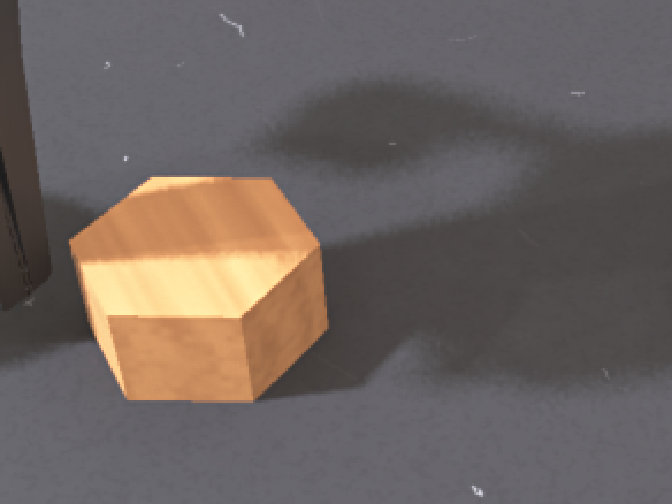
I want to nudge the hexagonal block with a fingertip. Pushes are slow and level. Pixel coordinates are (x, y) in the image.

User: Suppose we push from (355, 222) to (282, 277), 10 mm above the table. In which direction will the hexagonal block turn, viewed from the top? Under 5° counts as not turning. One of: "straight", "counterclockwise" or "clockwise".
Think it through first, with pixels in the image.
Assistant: In the image, it goes mostly left.
The center of mass is at (201, 285). Projected to the push's height, it's at (203, 295).
The push's line passes below the center of mass.
Pushing left, below the center of mass, turns it clockwise.
Answer: clockwise
